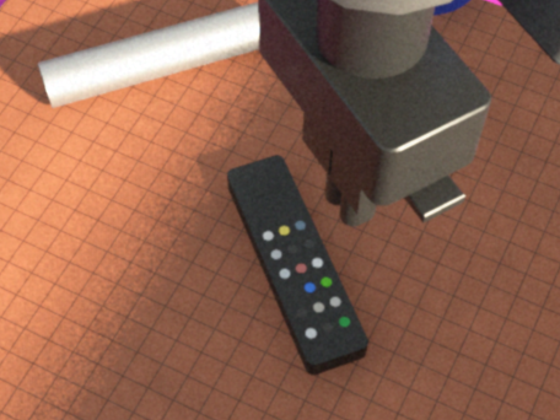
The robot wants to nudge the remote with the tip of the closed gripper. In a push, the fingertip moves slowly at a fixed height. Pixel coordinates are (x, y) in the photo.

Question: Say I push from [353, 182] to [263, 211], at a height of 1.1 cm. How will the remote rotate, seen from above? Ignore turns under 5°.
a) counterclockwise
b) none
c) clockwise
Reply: a
